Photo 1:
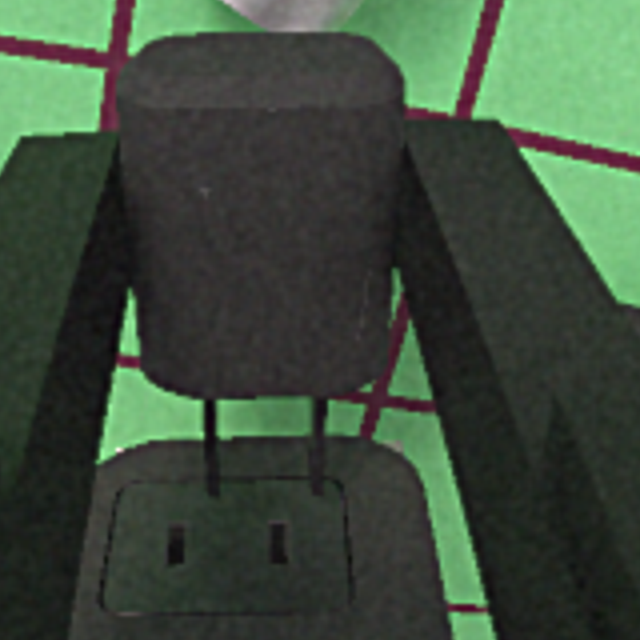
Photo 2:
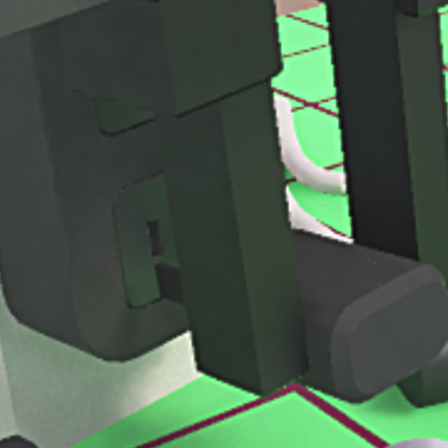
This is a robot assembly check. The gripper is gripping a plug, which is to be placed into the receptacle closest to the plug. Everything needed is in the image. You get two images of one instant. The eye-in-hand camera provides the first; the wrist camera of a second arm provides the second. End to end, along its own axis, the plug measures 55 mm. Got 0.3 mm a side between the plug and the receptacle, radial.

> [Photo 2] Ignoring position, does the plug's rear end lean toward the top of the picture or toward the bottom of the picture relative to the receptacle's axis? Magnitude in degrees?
1 degree up

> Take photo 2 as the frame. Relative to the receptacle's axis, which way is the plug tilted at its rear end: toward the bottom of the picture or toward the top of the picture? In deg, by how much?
1 degree up

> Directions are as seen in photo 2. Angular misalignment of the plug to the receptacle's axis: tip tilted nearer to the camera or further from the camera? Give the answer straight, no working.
further

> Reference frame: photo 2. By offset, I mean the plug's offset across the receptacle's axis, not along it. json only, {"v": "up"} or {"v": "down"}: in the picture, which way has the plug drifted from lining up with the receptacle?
{"v": "down"}

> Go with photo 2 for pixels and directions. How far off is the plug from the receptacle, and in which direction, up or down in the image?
7 mm down

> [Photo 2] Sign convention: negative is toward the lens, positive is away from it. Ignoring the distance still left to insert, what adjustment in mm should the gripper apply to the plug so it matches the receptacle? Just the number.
1

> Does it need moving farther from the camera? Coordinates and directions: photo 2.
Yes.

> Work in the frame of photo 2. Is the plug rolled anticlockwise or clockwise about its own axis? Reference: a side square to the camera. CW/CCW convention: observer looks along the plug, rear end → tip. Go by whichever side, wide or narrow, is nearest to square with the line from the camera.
anticlockwise
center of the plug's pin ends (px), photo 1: (265, 481)
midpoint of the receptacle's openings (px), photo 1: (227, 542)
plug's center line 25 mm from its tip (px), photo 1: (263, 315)
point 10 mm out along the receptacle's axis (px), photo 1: (222, 483)
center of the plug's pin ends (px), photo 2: (185, 266)
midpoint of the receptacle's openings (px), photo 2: (181, 226)
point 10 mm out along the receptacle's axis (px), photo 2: (217, 238)
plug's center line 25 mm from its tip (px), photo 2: (277, 296)
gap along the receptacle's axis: 6 mm
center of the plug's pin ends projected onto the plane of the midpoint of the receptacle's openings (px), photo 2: (165, 259)
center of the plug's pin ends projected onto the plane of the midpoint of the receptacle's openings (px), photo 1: (266, 515)

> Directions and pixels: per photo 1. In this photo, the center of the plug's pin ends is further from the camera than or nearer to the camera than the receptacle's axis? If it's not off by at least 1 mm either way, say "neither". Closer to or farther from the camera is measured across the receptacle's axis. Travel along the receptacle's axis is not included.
further

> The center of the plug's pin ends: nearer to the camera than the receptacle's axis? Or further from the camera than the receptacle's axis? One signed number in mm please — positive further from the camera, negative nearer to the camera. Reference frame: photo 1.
+4
